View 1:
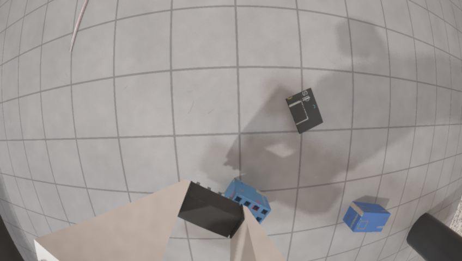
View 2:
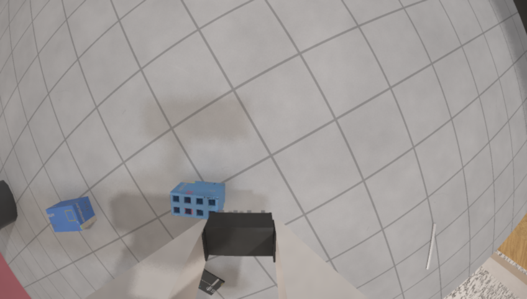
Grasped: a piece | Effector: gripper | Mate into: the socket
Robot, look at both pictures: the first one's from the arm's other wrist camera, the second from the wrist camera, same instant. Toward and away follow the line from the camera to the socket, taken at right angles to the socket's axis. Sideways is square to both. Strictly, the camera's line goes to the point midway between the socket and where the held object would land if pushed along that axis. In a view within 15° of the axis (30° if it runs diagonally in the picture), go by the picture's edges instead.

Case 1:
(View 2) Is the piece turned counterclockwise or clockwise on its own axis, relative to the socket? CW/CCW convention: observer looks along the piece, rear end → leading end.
counterclockwise
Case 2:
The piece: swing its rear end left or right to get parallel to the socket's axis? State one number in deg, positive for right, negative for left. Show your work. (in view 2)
Leading end at (242, 218)
20 mm back along its center line: (240, 235)
If it were straight, that would be at (239, 235)
The difference has a component of 0.6 px right
At about 1.93 px/mm, that's 0.6 / 1.93 = 0.3 mm
Its rear end leans asin(0.3 / 20) = 1° that way, so its leading end points left
Answer: -1
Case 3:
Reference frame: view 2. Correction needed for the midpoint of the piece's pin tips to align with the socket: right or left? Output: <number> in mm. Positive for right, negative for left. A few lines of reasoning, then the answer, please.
Leading end at (242, 218), socket at (193, 206)
Gap along the axis ≈ 7.7 mm
Pushed straight in, it lands at (243, 212)
Its miss has a component of 48.3 px right
Scale that way ≈ 1.59 px/mm
Offset = 48.3 / 1.59 = 30.4 mm
Answer: -30.4
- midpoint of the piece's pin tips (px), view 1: (211, 195)
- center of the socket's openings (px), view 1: (248, 210)
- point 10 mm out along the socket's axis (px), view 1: (250, 217)
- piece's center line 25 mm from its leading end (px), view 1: (208, 215)
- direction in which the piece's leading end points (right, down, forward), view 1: [-0.02, -0.17, 0.99]
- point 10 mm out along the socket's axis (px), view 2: (189, 213)
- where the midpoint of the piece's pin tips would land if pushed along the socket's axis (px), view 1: (212, 190)
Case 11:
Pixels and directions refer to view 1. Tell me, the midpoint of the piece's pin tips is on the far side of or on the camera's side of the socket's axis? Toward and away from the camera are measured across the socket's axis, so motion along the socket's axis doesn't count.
camera's side
